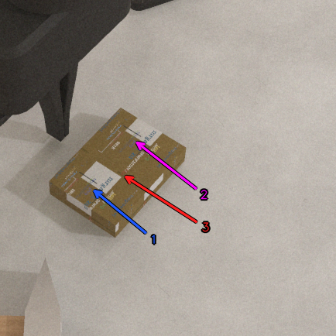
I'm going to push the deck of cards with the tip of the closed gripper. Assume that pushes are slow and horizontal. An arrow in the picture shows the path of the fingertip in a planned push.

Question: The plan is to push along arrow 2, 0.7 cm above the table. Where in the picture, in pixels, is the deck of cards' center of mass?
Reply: (117, 170)

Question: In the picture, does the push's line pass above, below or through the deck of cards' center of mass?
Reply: Above it

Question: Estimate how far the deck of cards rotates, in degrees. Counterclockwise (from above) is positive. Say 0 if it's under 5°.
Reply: 38
